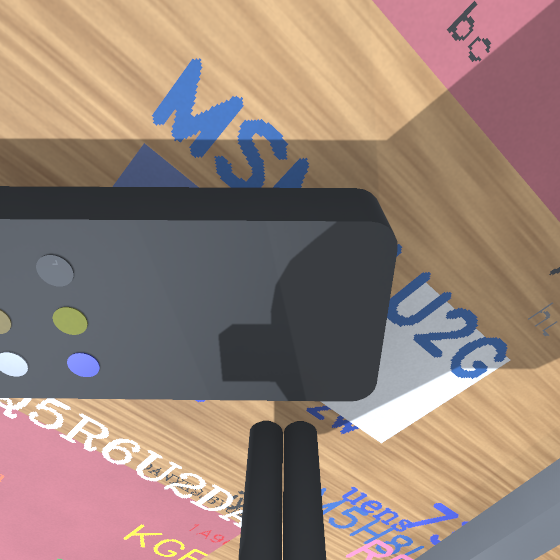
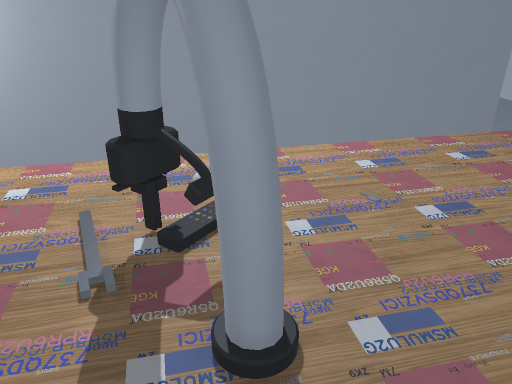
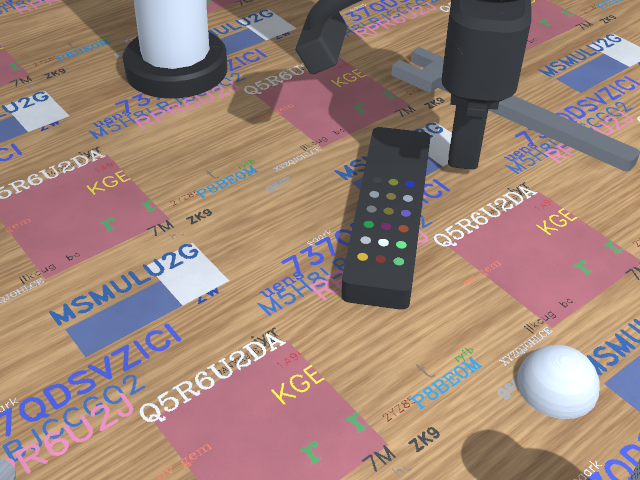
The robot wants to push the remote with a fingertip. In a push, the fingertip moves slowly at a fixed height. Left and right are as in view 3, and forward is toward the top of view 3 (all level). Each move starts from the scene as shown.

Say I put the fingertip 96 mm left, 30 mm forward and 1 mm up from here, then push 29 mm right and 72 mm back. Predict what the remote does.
It slides, and turns clockwise by about 15° (seen from above).

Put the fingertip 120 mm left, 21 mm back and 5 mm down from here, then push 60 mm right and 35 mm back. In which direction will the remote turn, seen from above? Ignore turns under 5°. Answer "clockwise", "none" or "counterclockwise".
none

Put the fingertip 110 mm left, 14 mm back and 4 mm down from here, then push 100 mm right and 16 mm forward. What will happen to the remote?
It slides, and turns clockwise by about 35° (seen from above).

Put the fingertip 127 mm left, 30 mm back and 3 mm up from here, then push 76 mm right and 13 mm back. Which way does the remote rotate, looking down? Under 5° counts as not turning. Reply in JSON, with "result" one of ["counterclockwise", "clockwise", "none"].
{"result": "clockwise"}

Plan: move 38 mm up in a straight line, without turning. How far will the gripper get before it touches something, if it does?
All the way

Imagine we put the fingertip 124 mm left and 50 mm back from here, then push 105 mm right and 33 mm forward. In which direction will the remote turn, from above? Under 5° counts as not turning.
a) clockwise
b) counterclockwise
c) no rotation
a

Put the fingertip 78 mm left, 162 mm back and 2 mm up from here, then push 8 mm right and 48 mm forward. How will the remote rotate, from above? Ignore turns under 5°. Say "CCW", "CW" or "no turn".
no turn

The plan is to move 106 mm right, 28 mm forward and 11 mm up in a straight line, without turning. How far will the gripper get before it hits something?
All the way

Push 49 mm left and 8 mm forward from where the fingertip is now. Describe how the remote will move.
It slides, and turns counterclockwise by about 20° (seen from above).

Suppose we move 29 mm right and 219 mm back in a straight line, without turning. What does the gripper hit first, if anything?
The dome
